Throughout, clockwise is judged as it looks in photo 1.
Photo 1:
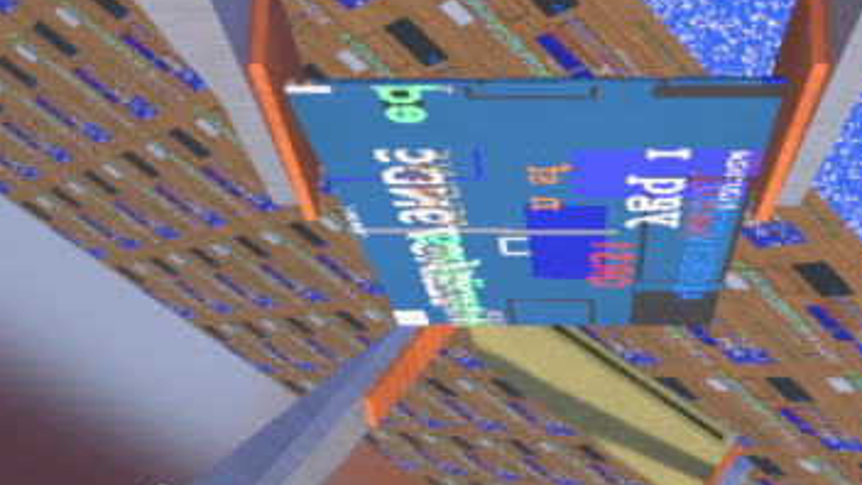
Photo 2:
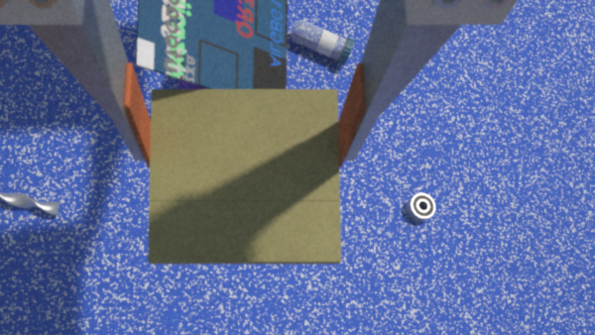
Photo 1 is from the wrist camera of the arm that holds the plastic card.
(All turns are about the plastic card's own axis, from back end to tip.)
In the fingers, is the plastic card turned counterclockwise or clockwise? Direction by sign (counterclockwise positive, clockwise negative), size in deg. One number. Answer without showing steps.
-0.9
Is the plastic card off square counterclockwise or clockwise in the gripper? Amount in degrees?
clockwise, 0.9 deg
